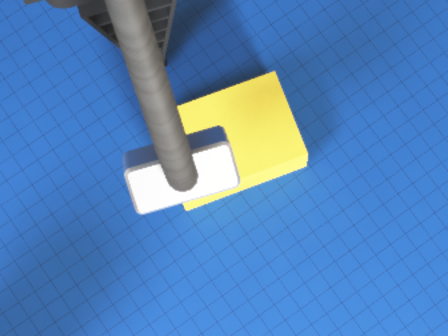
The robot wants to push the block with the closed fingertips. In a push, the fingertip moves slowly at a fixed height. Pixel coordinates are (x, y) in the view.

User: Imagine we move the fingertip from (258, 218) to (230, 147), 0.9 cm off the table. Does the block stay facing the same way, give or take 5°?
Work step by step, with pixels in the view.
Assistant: In the view, it goes mostly up.
The center of mass is at (230, 141).
The push's line passes through the center of mass.
Pushing up, through the center of mass, slides it with almost no turn.
Answer: Yes
